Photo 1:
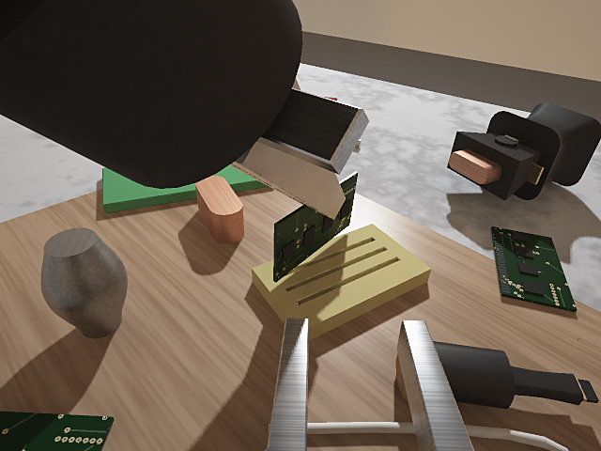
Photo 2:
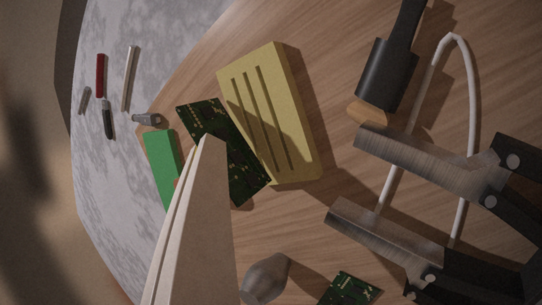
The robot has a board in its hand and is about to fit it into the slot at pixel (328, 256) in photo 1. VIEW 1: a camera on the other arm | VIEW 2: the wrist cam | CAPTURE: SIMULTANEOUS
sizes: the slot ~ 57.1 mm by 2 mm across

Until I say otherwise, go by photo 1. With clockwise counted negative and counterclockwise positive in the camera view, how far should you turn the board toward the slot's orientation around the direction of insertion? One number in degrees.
-18°
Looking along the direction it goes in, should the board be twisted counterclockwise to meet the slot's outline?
No.
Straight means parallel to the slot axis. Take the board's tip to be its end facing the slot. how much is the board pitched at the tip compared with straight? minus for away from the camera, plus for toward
-2°
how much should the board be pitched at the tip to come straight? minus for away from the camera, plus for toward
+2°
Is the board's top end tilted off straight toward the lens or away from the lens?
Toward the lens, 2 degrees.
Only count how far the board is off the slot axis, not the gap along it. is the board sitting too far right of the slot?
no
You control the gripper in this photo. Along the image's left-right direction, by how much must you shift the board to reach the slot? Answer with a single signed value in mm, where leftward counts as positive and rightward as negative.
-6.6 mm
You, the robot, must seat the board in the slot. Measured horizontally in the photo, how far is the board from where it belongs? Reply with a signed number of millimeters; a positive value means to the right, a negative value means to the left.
-6.6 mm
